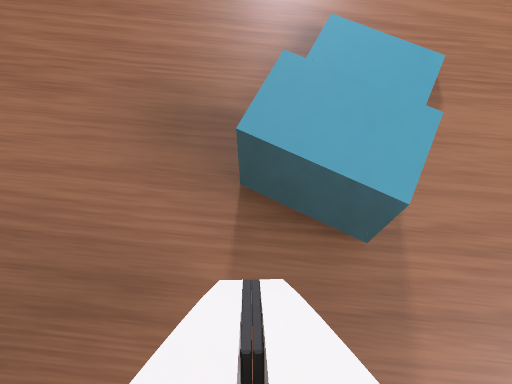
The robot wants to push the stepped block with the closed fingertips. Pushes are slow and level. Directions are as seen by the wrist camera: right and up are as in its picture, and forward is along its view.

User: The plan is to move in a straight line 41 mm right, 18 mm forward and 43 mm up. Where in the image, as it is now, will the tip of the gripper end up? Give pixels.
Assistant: (372, 163)

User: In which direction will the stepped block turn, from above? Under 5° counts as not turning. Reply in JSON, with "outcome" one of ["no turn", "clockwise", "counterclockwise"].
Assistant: {"outcome": "counterclockwise"}

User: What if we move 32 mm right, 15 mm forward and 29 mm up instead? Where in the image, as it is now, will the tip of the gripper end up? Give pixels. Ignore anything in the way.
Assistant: (347, 206)
